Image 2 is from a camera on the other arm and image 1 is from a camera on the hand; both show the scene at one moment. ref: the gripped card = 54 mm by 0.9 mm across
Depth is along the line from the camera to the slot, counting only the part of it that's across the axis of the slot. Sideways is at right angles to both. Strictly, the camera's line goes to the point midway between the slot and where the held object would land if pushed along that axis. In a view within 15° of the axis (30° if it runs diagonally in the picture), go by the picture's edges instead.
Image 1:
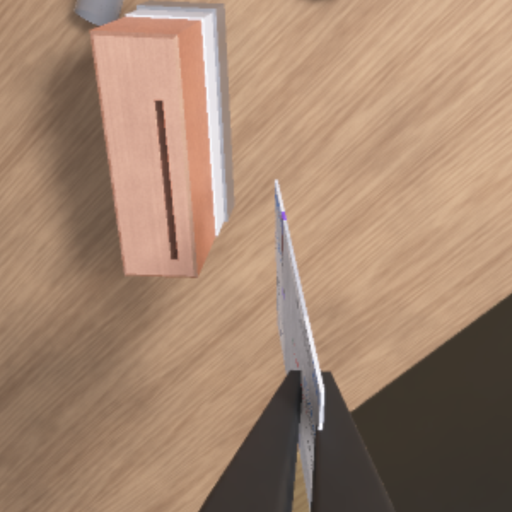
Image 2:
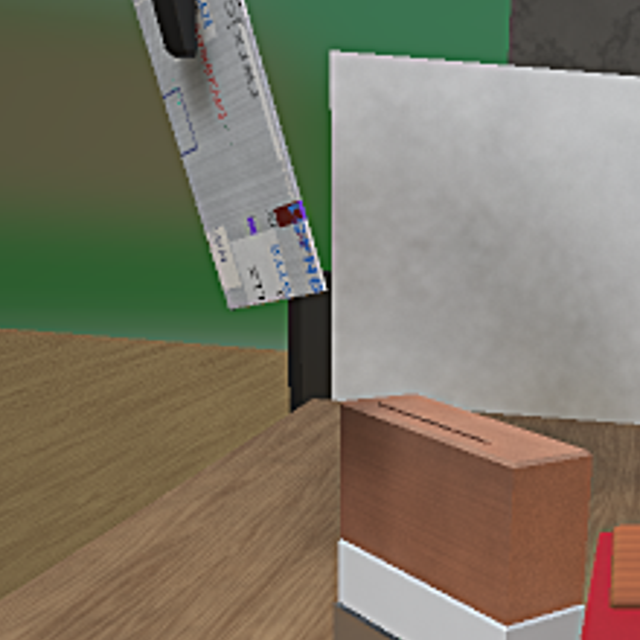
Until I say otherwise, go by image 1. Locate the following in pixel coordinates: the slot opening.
(166, 185)

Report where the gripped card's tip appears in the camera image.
(277, 256)

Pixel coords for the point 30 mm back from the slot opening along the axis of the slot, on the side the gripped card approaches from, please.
(146, 214)

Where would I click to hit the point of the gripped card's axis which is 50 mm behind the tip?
(298, 365)

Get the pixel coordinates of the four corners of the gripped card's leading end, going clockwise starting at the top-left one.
(274, 184), (277, 184), (279, 318), (276, 318)

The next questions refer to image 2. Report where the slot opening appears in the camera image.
(429, 421)

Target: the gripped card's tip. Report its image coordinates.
(275, 301)

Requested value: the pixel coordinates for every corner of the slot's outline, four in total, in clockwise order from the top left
(373, 402), (380, 402), (493, 442), (485, 443)

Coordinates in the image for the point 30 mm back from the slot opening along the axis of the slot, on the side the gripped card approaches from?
(432, 316)

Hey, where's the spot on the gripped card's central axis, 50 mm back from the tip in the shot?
(214, 99)

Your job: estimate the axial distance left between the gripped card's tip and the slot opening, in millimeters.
33.7 mm

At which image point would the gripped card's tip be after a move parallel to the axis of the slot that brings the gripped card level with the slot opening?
(277, 428)

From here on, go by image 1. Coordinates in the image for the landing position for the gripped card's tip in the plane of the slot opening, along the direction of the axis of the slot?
(285, 219)

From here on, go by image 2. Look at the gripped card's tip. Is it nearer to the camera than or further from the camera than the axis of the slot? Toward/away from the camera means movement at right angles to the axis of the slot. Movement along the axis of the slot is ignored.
Nearer

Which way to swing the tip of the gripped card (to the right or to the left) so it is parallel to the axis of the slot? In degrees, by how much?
Left, 15.8°

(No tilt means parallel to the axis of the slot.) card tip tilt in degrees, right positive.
15.8

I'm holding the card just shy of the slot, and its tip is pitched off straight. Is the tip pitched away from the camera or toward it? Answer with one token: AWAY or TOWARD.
TOWARD

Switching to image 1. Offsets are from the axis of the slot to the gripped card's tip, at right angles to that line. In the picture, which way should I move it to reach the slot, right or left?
left

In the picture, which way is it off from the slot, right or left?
right
